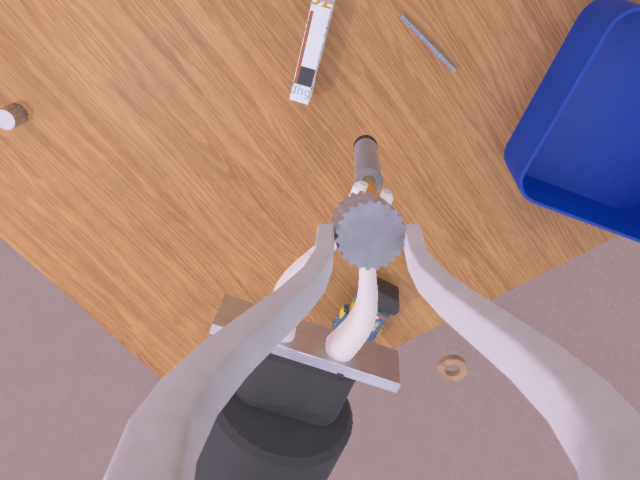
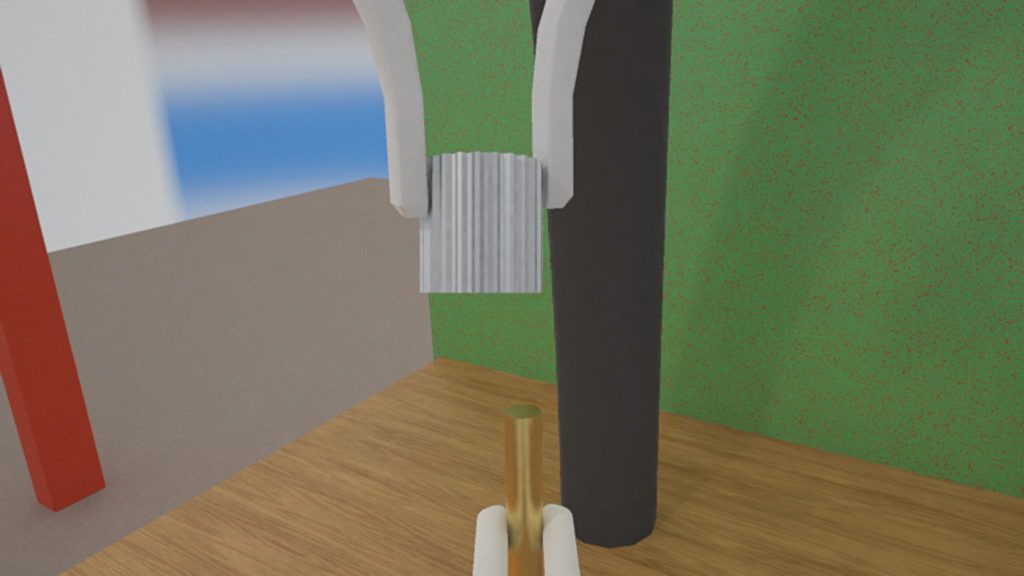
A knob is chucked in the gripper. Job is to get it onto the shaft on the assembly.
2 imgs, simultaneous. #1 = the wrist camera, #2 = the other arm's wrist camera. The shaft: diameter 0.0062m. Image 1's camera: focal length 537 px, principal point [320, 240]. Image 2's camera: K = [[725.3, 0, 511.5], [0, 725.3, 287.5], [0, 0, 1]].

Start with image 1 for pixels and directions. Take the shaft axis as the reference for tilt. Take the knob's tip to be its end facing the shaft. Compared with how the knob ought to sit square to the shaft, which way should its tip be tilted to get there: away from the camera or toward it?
Toward it
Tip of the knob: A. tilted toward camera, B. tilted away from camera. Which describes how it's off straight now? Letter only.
B
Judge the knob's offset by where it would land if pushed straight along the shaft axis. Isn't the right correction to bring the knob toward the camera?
No
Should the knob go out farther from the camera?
Yes
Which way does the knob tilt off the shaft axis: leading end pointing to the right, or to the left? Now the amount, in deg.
7 degrees left
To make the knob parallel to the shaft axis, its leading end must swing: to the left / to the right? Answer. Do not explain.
right
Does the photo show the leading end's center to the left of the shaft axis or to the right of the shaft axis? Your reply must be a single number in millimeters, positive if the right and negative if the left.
-3
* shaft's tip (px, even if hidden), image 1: [372, 221]
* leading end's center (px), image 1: [362, 222]
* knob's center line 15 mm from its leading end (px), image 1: [368, 231]
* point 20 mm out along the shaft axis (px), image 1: [374, 245]
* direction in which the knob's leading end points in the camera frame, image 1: [-0.04, -0.21, 0.98]
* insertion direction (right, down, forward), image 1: [0.05, -0.41, 0.91]
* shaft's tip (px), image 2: [522, 411]
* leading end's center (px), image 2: [481, 292]
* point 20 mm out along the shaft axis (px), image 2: [519, 291]
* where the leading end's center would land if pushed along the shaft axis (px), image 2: [485, 399]
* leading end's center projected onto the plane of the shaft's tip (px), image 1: [361, 201]
